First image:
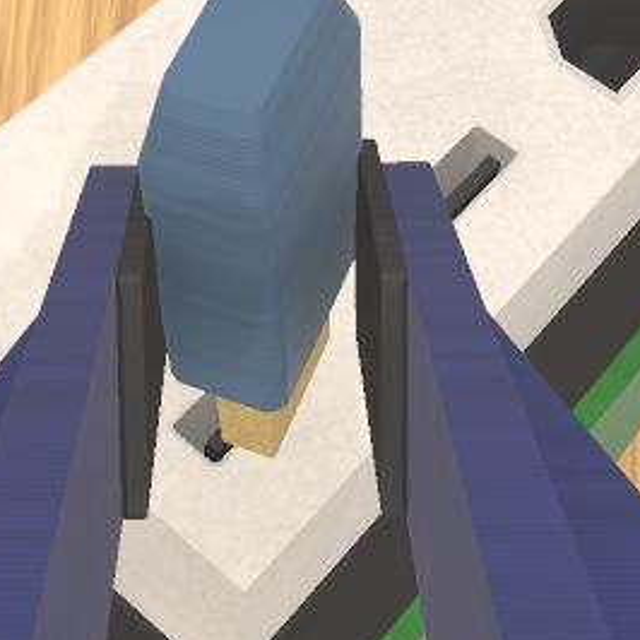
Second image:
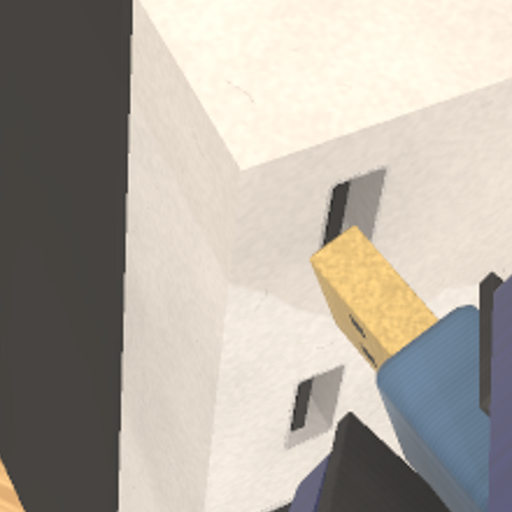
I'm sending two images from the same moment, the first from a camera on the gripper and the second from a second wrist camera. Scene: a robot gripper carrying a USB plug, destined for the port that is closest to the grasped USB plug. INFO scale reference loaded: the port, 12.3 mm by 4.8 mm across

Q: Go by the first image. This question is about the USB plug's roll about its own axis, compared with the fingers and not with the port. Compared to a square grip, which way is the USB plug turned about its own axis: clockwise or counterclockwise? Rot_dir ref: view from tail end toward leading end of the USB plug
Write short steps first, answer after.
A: Across its leading end, its midline runs from [251, 378] to [303, 396]
Square in the fingers, that would run from [248, 388] to [305, 386]
So it's rolled about 23° clockwise
Answer: Clockwise

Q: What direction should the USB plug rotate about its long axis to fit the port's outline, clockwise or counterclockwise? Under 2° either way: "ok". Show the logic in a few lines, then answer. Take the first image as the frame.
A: Across its leading end, its midline runs from [251, 378] to [303, 396]
Matched to the port, that would run from [255, 371] to [299, 403]
So it's rolled about 17° counterclockwise
Answer: Clockwise

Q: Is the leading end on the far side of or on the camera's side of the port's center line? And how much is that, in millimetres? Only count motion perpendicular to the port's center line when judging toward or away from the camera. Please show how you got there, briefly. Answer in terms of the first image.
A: The first image: leading end at [277, 387], port at [243, 395]
The second image: leading end at [344, 274], port at [351, 221]
Let g be the gap along the axis, d the offset away from the first image's camera, and s the offset to the right in the first image
s ≈ 2.6 mm
In the first image it looks 1.1 mm out along the axis: 0.49 g + 0.87 d - 0.02 s = 1.1
In the second image it looks 3.3 mm out along the axis: 0.88 g + 0.47 d + 0.06 s = 3.3
Solving: g = 4.1 mm, d = -1.0 mm
Answer: Camera's side, 1.0 mm

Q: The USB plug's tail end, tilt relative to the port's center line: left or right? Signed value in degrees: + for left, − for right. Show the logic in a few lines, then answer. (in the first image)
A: Leading end at [277, 387]
30 mm back along its center line: [257, 152]
If it were straight, that would be at [318, 163]
The difference has a component of 62.5 px left
At about 14.87 px/mm, that's 62.5 / 14.87 = 4.2 mm
Its tail end leans asin(4.2 / 30) = 8° that way, so its leading end points right
Answer: 8

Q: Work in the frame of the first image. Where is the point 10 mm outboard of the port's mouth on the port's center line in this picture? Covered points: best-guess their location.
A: [253, 331]

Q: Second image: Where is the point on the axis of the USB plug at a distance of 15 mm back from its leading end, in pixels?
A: [458, 408]

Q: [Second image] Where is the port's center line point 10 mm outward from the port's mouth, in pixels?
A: [410, 316]

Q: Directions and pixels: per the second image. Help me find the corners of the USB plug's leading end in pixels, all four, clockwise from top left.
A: [307, 256], [354, 222], [378, 291], [334, 324]

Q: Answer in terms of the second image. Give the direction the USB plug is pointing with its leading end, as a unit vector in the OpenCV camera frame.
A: [-0.61, -0.63, 0.48]

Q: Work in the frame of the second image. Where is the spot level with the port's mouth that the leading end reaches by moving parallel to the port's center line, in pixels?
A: [320, 236]

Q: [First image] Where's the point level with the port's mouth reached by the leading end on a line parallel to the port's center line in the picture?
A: [272, 412]

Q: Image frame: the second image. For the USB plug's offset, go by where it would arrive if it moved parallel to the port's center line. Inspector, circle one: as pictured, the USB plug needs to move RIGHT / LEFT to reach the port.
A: Right

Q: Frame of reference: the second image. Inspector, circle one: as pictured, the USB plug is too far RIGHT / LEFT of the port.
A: Left

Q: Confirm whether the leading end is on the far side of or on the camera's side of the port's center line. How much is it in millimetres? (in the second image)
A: Camera's side, 0.7 mm

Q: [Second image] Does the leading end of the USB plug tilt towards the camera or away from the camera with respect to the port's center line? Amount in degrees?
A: Away, 1°
